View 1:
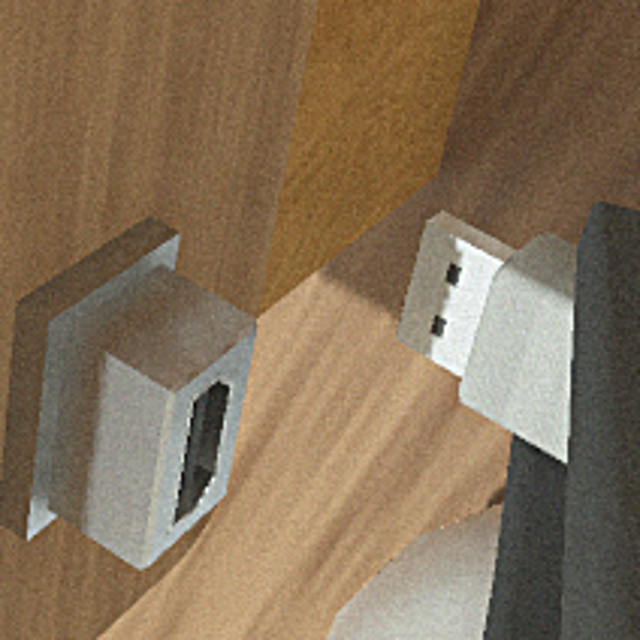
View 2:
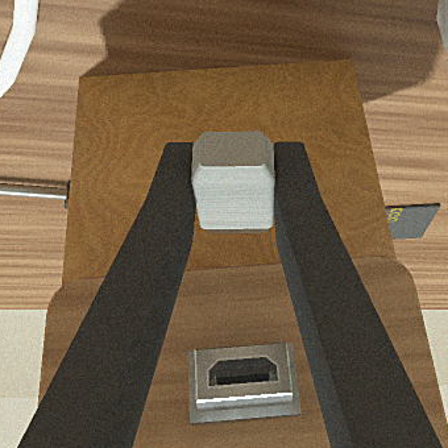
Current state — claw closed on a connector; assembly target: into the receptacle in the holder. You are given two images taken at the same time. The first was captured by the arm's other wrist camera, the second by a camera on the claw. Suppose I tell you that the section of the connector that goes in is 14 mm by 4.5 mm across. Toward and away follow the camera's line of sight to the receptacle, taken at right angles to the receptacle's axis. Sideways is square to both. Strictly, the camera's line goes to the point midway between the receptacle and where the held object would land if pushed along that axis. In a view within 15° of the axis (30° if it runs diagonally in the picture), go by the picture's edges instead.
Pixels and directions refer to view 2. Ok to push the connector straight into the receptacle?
Not yet. Turn the connector 4° counterclockwise, as seen from its tail end. Move the connector 3.2 cm toward the camera. Then slide it straight in.
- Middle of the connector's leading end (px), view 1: (421, 270)
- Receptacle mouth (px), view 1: (202, 448)
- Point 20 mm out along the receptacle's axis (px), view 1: (413, 578)
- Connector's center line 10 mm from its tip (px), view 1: (508, 319)
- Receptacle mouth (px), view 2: (242, 371)
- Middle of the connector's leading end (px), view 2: (237, 224)
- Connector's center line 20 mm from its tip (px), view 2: (234, 188)
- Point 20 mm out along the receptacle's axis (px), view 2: (242, 345)
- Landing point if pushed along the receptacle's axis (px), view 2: (237, 224)
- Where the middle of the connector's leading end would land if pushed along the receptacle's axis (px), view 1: (418, 269)
